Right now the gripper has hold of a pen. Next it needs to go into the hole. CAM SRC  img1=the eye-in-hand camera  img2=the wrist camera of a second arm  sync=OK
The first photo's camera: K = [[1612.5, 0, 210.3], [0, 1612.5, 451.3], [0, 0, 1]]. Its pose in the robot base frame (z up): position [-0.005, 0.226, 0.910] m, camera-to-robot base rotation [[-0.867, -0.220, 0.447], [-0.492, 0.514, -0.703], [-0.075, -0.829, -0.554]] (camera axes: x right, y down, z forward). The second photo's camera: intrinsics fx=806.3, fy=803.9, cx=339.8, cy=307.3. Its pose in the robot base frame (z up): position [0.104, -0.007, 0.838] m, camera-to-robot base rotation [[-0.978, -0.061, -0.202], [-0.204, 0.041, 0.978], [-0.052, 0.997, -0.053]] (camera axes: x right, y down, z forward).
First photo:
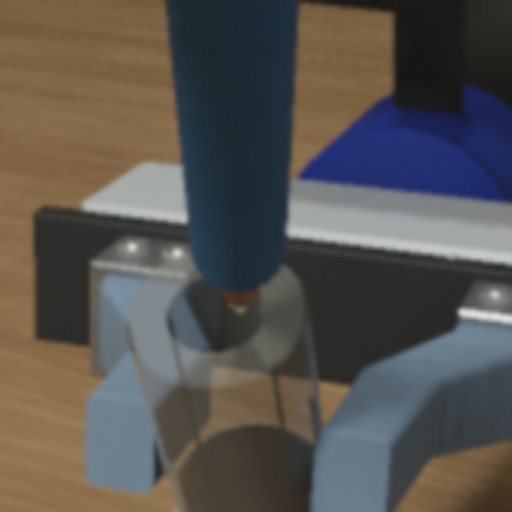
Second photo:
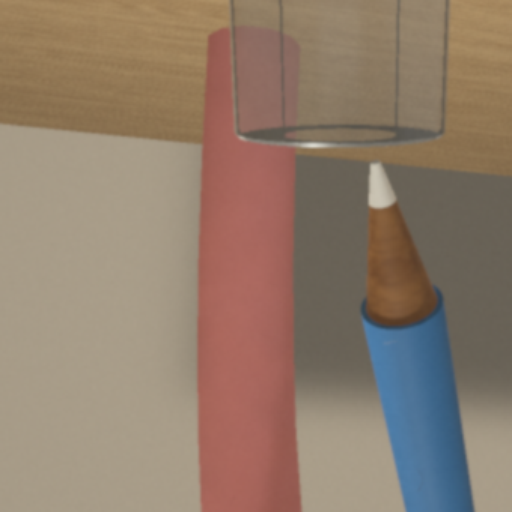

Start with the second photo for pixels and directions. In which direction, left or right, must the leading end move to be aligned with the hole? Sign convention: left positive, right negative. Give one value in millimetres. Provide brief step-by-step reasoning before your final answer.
Leading end at [375, 162], hole at [340, 134]
Gap along the axis ≈ 3.2 mm
Pushed straight in, it lands at [375, 133]
Its miss has a component of 35.3 px right
Scale that way ≈ 9.16 px/mm
Offset = 35.3 / 9.16 = 3.9 mm
Answer: 3.9

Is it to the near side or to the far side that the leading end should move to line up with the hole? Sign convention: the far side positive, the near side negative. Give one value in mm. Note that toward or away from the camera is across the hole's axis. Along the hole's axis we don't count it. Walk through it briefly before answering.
The second photo: leading end at [375, 162], hole at [340, 134]
The first photo: leading end at [240, 309], hole at [215, 313]
Let g be the gap along the axis, d the offset away from the second photo's camera, and s the offset to the right in the second photo
s ≈ 3.9 mm
In the second photo it looks 3.0 mm out along the axis: 0.99 g - 0.11 d = 3.0
In the first photo it looks -0.1 mm out along the axis: 0.65 g - 0.7 d - 0.31 s = -0.1
Solving: g = 3.2 mm, d = 1.4 mm
Answer: -1.4

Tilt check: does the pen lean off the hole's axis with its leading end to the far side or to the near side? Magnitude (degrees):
near side, 18°

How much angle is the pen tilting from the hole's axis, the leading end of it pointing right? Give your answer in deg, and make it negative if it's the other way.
-10
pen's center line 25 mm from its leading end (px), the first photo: [238, 228]
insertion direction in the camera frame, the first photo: [0.13, 0.56, 0.81]
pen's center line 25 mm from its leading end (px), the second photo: [407, 335]
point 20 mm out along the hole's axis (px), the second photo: [340, 309]
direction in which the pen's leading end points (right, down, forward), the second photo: [-0.19, -0.79, -0.58]
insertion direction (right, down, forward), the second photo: [0.00, -0.95, -0.32]
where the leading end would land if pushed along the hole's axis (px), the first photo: [243, 325]
